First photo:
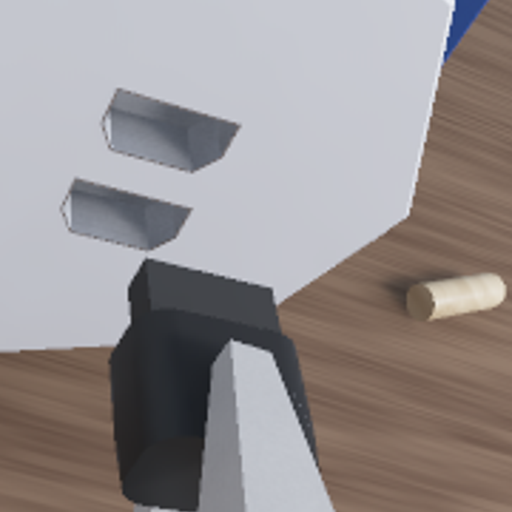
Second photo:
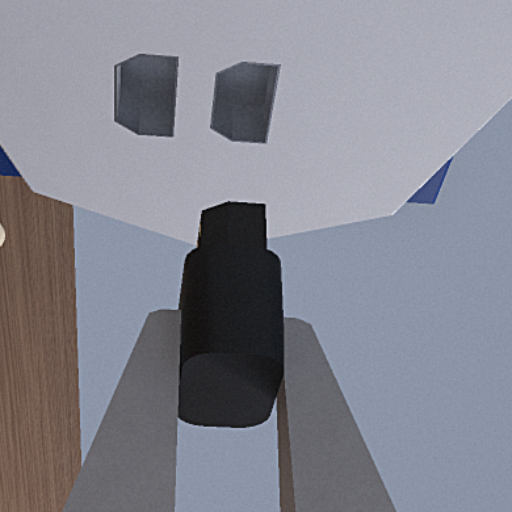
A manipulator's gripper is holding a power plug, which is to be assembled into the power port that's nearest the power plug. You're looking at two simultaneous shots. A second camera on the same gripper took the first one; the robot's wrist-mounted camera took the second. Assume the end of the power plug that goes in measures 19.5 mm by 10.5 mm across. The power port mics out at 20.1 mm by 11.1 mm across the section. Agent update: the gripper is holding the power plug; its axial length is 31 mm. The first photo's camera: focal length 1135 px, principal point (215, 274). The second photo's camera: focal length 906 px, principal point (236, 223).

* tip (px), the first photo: (194, 296)
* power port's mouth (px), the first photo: (165, 134)
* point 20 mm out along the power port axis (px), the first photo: (175, 222)
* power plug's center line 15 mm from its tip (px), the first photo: (206, 380)
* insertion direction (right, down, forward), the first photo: [-0.10, -0.72, 0.68]
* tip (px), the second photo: (227, 236)
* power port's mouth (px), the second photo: (243, 103)
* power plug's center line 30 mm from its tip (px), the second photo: (228, 388)
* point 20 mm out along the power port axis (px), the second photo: (243, 178)
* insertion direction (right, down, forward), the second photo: [0.00, -0.76, 0.65]
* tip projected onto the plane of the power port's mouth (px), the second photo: (228, 114)
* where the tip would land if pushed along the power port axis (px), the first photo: (177, 151)

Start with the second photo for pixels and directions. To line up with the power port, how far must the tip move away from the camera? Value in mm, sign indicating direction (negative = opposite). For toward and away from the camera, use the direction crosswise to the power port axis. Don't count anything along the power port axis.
-2.8

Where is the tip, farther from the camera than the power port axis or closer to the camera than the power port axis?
farther
